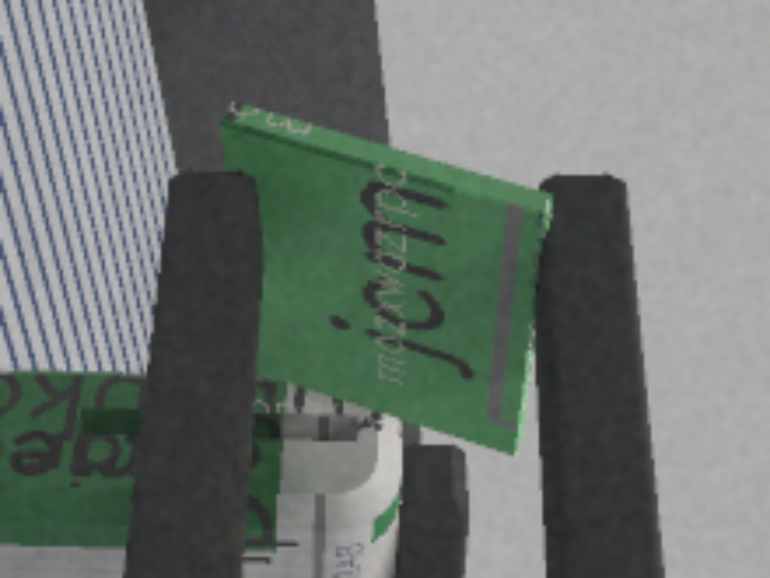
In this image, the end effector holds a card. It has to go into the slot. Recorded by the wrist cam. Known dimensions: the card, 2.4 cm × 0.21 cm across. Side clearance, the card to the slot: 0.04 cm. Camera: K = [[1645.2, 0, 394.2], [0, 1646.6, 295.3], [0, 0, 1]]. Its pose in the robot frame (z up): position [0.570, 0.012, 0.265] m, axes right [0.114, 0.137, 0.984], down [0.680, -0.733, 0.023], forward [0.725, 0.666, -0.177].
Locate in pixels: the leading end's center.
[384, 404]

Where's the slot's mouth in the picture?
[218, 424]

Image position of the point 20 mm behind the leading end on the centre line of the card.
[384, 261]

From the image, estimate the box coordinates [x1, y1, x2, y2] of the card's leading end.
[249, 352, 522, 457]

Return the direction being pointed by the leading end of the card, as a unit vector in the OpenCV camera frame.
[0.00, 0.59, 0.81]

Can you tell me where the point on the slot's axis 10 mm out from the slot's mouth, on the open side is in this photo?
[213, 352]

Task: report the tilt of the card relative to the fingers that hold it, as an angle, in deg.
90

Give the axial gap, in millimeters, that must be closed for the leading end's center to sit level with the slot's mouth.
6.5 mm

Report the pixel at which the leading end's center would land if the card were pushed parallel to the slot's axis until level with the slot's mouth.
[381, 449]

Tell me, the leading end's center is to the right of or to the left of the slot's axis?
right

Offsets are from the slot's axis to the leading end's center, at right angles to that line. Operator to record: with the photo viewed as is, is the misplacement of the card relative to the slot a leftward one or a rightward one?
Rightward

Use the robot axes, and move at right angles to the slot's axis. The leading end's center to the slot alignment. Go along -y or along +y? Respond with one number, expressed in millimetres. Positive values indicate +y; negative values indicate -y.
0.3

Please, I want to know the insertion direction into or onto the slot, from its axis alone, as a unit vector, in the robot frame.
[0.99, 0.00, -0.16]

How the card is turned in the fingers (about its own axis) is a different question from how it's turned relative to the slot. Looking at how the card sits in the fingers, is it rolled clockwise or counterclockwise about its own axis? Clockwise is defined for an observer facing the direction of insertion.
clockwise

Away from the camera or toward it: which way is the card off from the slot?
toward

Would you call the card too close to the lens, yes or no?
Yes

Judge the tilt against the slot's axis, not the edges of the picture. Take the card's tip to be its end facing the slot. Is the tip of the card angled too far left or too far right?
Too far right

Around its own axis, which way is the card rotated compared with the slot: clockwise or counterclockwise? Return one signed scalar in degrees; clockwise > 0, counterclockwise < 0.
20

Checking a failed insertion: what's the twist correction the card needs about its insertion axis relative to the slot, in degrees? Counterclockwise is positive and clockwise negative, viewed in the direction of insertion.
20°

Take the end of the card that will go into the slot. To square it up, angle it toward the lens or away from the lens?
Toward the lens

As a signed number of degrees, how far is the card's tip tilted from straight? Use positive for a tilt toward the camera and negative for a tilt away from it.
-6°

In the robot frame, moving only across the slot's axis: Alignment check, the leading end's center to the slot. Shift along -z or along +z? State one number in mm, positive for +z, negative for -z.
-14.5
